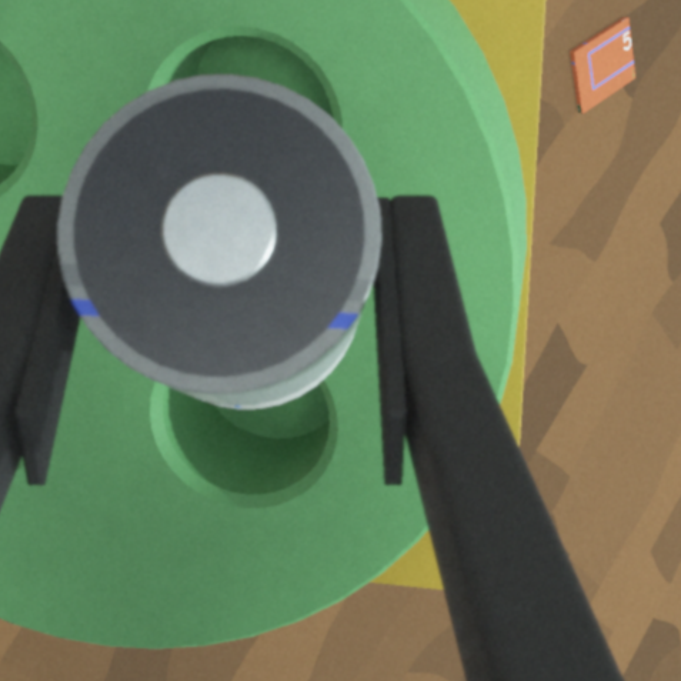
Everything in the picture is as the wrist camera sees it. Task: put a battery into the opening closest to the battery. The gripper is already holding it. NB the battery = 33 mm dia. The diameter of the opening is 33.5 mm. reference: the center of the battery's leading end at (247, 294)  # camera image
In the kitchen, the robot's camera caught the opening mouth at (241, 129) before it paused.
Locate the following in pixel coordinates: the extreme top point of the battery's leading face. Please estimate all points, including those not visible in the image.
(247, 182)

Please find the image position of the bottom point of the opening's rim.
(243, 217)

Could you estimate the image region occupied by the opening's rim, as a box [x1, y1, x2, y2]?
[153, 37, 331, 217]

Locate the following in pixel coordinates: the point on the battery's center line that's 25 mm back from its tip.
(237, 273)

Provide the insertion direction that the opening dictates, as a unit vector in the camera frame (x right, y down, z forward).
[0.18, -0.29, 0.94]

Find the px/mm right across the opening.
5.4

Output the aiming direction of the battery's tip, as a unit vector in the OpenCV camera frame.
[0.00, 0.14, 0.99]

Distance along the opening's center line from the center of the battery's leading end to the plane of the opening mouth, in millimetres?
57 mm

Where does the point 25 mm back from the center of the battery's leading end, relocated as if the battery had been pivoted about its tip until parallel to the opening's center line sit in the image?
(203, 357)

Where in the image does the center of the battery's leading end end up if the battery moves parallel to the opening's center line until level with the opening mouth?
(317, 194)

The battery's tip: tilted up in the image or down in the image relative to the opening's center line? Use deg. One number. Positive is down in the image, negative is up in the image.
25.1

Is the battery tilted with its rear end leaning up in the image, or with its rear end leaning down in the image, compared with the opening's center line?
up

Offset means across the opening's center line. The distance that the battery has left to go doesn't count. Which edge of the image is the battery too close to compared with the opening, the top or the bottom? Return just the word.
bottom

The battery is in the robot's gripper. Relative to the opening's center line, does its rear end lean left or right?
right

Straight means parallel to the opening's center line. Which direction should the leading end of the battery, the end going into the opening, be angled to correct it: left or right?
right

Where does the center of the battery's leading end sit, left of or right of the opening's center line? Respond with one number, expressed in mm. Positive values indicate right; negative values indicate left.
14

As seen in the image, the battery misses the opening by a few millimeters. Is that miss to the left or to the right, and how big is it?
To the right, 14 mm

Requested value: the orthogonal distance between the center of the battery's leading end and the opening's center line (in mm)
18
